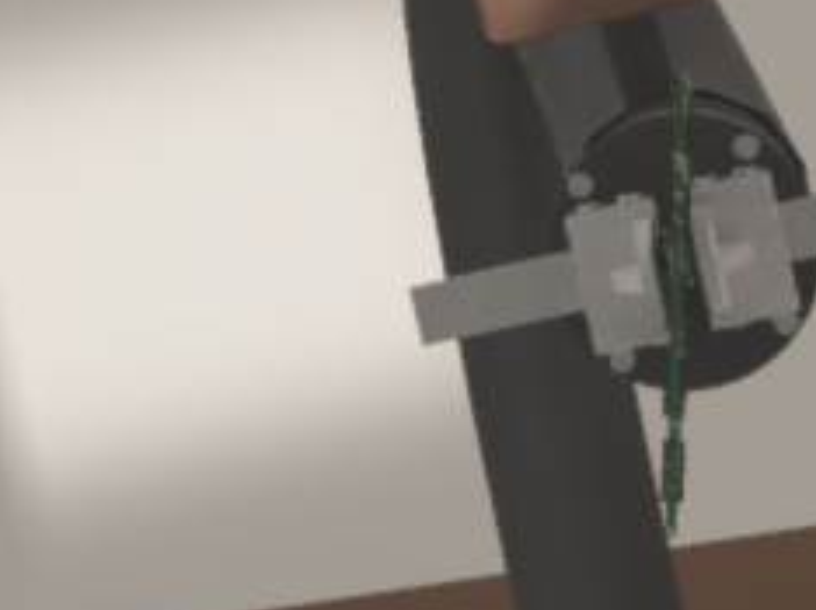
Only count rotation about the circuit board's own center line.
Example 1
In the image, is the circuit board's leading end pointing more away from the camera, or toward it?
toward
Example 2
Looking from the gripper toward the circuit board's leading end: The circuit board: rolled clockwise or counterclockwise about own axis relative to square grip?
counterclockwise
